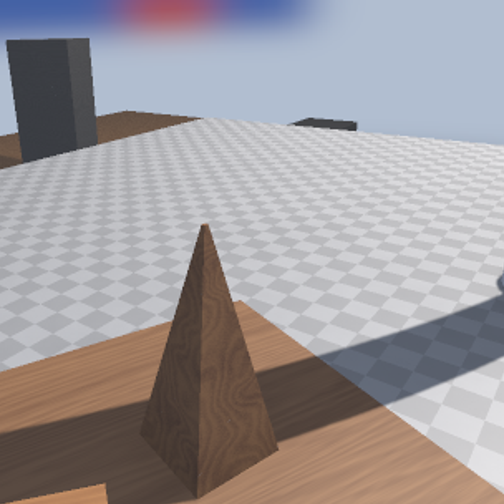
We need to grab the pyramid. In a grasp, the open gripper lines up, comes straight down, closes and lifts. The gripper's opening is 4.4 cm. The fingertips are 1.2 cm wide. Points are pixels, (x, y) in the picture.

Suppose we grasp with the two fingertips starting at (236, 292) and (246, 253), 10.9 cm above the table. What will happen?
The fingers miss it, and close on air.
